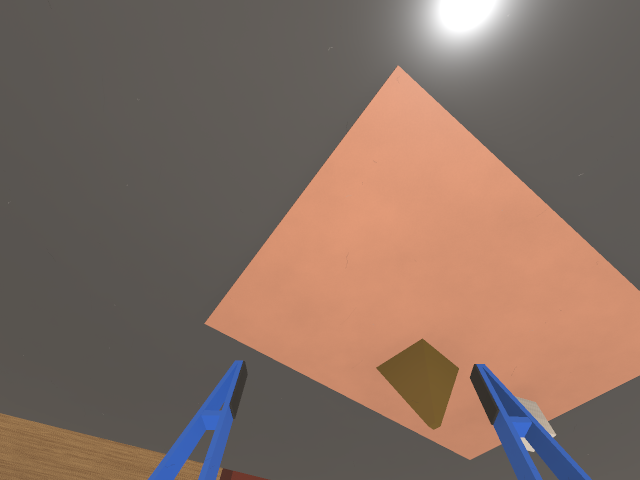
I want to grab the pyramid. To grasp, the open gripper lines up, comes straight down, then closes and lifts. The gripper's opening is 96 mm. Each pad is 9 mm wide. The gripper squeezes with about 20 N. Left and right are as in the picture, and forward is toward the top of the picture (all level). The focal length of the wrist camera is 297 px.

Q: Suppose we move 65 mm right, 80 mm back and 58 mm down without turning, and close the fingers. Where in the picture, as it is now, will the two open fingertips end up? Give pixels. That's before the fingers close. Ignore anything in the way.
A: (367, 376) and (502, 378)

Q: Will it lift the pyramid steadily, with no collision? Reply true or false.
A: false

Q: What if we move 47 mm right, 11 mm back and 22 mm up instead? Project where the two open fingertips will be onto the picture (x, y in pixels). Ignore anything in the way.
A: (357, 438) and (619, 444)

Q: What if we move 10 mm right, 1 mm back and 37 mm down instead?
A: (281, 311) and (460, 312)
